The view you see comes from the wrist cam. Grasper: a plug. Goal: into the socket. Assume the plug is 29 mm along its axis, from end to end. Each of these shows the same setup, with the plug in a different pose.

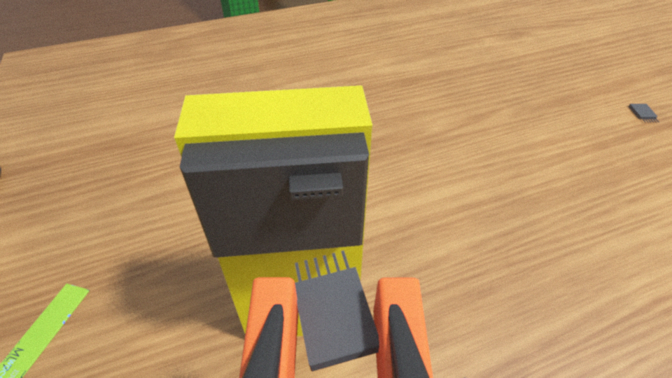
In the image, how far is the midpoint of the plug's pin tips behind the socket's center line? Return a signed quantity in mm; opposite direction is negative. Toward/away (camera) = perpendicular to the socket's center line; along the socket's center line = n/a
-4.5
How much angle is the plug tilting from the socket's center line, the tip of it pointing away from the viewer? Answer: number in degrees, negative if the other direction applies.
4
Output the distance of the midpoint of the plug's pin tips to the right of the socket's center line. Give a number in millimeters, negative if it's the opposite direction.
-0.8
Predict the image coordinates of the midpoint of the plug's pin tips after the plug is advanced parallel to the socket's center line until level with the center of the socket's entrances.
(313, 184)
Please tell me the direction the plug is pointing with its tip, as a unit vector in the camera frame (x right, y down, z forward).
[-0.23, -0.65, 0.72]
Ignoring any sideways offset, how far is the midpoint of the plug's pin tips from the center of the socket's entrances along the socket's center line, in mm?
27.4 mm

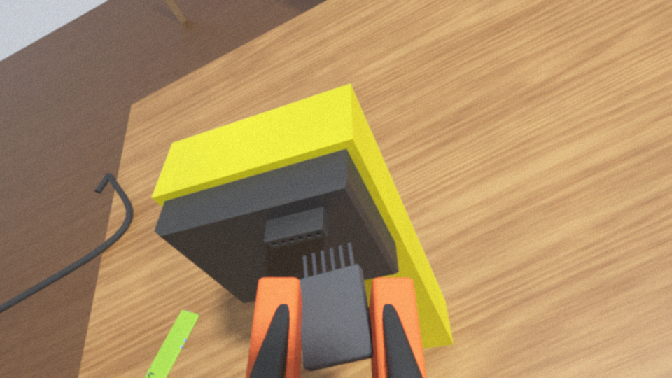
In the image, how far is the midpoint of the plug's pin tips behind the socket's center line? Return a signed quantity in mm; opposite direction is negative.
1.2
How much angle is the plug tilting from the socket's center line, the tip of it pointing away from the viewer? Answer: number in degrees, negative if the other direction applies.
-4
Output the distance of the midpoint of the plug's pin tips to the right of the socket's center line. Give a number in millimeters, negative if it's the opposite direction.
8.3
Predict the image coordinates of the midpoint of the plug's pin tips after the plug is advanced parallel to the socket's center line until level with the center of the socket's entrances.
(327, 243)
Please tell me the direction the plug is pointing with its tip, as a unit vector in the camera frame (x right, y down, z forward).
[-0.12, -0.80, 0.59]
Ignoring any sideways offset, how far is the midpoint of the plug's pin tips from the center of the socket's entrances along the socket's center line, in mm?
2.1 mm

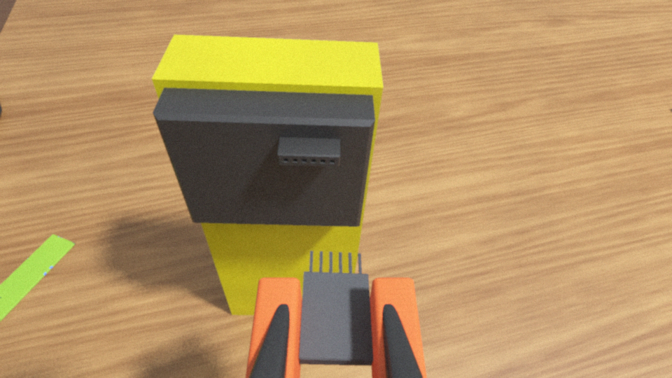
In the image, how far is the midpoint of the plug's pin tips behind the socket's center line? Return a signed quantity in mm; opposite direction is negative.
13.2
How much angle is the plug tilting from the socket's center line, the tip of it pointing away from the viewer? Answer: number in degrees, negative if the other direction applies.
1
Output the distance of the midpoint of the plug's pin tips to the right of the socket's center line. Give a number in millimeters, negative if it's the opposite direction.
7.9
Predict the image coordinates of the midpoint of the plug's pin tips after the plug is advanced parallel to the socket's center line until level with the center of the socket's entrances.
(335, 193)
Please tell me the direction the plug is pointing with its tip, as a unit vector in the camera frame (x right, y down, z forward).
[0.00, -0.74, 0.67]
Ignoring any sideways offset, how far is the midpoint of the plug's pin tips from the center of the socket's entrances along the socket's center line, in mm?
20.8 mm

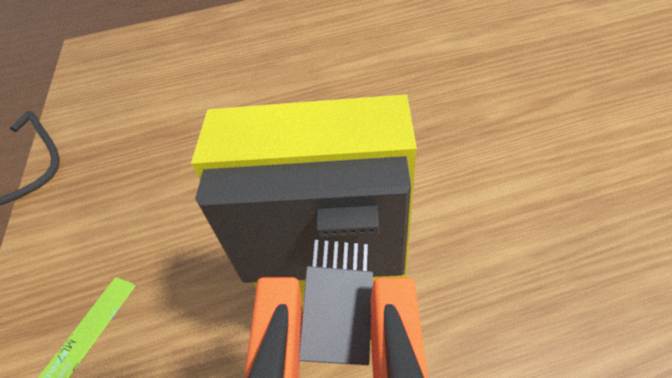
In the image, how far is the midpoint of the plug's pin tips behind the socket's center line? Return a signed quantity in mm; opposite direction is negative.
-5.1
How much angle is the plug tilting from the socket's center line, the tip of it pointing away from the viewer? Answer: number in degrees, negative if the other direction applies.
-20
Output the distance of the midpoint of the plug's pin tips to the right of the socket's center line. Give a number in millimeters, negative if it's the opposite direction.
-1.9
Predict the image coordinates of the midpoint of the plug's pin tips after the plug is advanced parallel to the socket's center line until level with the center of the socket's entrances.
(340, 221)
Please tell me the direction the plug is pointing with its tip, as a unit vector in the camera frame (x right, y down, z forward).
[0.06, -0.94, 0.34]
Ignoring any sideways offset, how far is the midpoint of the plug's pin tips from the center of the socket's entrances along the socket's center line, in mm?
6.6 mm
